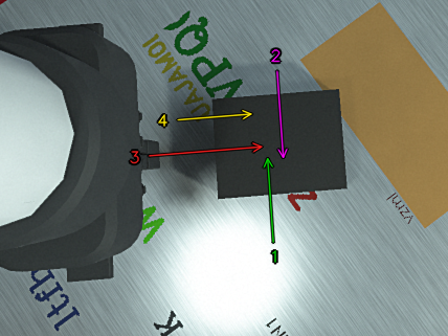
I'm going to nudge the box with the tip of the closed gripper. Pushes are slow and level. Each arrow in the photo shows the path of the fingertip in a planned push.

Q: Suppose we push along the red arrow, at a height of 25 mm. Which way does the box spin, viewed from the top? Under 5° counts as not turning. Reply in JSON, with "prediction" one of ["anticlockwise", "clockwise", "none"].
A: {"prediction": "none"}
